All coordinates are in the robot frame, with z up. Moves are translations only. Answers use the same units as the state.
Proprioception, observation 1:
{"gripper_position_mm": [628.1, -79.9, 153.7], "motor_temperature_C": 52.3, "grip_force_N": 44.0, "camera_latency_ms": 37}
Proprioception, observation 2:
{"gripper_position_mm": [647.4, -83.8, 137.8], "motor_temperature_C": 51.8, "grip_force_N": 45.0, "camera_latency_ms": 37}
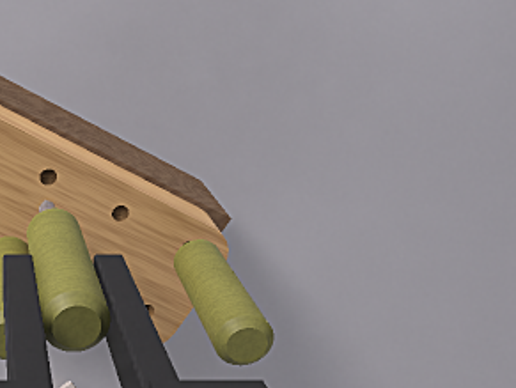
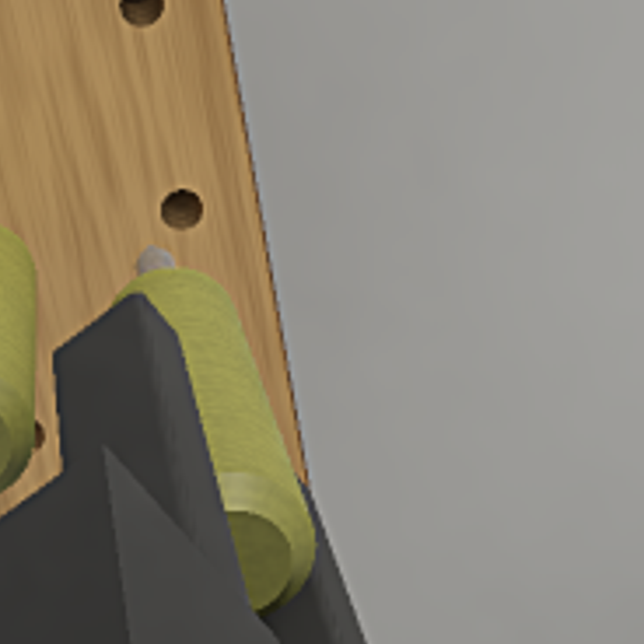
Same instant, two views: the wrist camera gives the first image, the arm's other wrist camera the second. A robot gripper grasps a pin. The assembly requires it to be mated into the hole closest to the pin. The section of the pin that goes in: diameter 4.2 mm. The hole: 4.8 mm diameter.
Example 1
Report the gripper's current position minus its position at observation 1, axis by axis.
[19.3, -3.9, -15.9]
